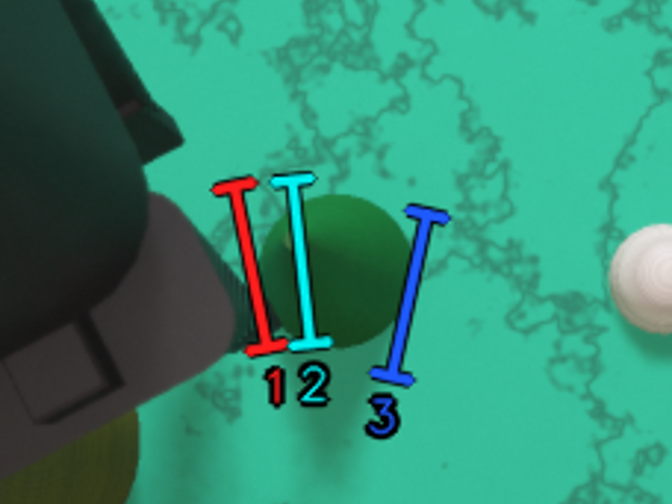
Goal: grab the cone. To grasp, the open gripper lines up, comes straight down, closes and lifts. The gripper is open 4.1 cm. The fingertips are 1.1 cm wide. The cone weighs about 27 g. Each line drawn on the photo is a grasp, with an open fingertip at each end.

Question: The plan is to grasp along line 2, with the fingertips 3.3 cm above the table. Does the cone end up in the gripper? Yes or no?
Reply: Yes
